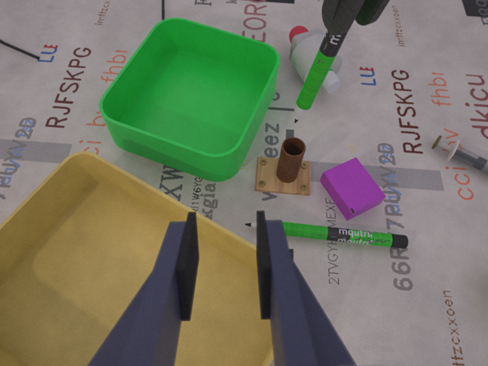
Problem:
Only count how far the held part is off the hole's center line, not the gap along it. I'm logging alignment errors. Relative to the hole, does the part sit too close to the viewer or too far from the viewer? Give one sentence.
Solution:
It sits too far from the viewer.

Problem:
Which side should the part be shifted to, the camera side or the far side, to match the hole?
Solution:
The camera side, 3 mm.

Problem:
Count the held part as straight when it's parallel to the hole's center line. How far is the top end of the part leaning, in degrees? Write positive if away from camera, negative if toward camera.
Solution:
+5.0°

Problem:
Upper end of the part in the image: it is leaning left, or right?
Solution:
right

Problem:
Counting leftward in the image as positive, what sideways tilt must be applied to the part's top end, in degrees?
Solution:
7.9°

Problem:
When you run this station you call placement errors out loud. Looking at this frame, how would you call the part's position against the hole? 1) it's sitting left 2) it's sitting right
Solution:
1

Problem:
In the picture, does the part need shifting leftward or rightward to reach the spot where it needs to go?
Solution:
It needs shifting rightward.
